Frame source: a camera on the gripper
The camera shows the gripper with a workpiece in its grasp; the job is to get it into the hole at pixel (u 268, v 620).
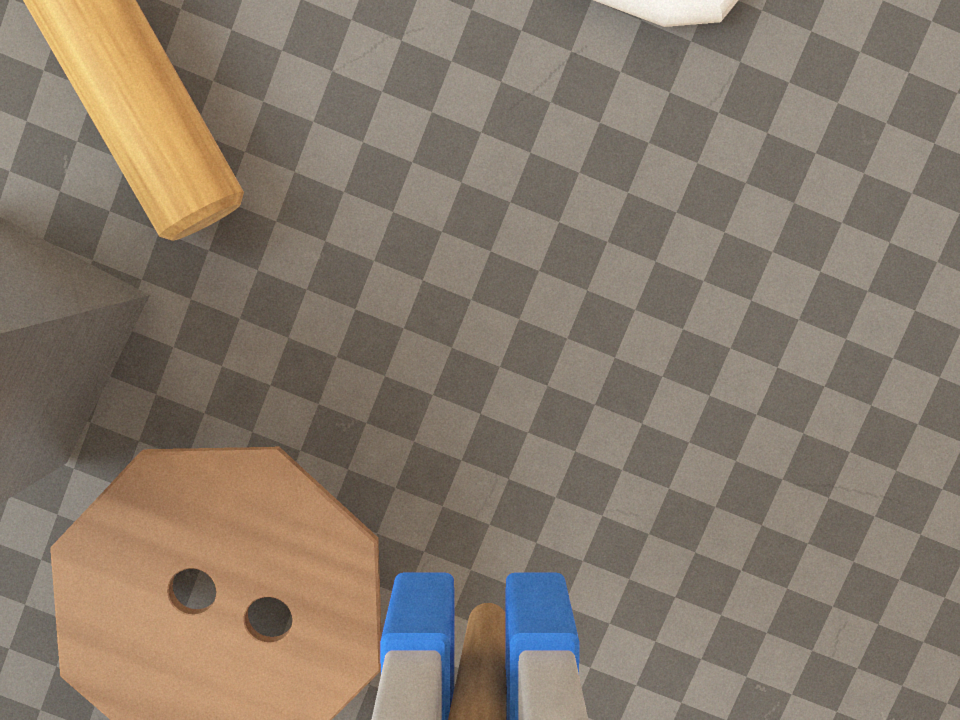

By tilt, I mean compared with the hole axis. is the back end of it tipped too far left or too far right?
left
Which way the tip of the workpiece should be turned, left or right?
It should be turned to the left.
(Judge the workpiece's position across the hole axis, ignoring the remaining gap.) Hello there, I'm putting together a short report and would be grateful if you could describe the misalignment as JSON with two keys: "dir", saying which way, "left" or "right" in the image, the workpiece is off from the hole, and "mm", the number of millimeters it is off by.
{"dir": "right", "mm": 30}
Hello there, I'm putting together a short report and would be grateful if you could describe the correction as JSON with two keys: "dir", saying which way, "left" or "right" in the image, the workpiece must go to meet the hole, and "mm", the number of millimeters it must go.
{"dir": "left", "mm": 30}
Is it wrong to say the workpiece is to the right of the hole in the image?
No
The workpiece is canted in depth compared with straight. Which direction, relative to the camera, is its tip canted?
Away from the camera
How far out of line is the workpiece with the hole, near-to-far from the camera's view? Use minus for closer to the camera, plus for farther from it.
-9 mm
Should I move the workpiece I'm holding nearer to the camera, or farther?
I should move it farther.
